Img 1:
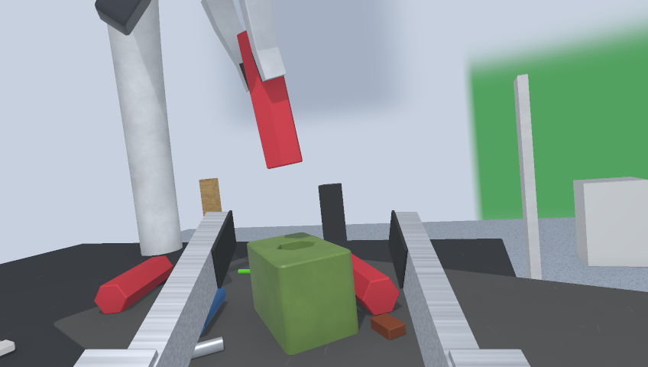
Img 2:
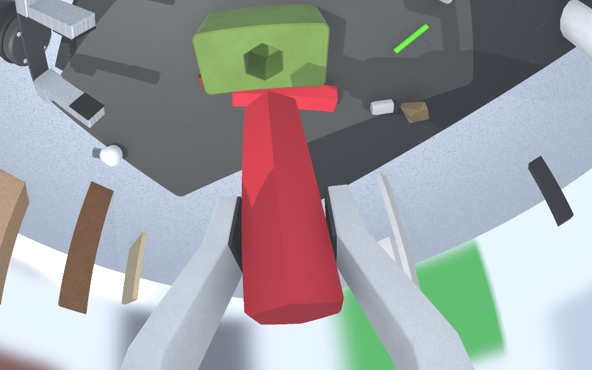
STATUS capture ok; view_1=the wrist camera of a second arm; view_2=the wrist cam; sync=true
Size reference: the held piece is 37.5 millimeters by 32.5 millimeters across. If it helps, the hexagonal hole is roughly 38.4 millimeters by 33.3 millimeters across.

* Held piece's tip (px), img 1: [285, 165]
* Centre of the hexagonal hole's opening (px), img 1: [296, 244]
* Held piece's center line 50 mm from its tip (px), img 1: [273, 113]
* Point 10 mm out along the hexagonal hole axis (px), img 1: [295, 234]
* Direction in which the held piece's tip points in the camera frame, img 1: [0.21, 0.98, 0.06]
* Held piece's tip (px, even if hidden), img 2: [272, 114]
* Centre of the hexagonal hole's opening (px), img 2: [263, 63]
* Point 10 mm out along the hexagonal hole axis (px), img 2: [263, 68]
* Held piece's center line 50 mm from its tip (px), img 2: [278, 166]
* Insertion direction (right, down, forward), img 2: [-0.09, -0.81, 0.57]
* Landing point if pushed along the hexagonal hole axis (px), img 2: [270, 62]
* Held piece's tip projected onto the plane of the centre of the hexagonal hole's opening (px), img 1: [294, 243]
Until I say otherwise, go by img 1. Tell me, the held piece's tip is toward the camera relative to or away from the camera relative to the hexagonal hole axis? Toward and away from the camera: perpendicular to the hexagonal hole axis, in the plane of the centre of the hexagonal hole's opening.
Away
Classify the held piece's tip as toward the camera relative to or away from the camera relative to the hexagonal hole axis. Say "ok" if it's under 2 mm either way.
Away
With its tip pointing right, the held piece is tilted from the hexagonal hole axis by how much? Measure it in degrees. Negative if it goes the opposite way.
6
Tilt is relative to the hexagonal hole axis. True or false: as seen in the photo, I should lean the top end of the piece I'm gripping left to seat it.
False
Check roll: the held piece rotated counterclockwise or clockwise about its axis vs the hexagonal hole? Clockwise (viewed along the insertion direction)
Counterclockwise
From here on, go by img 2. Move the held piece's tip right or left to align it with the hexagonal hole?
Left
